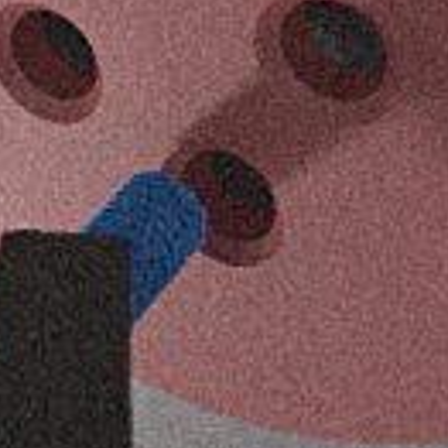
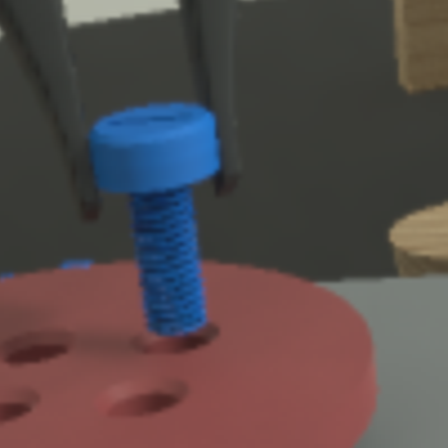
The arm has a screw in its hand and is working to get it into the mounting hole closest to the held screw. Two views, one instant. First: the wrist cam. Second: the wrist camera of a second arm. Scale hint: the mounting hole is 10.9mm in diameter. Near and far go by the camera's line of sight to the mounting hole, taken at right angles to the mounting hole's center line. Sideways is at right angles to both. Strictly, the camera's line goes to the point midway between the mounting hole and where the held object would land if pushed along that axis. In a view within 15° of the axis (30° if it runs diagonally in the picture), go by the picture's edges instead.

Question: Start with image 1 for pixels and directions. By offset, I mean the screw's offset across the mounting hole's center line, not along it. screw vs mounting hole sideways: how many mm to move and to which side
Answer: 3.7 mm, right
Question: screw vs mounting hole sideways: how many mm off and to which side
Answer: 3.7 mm, left
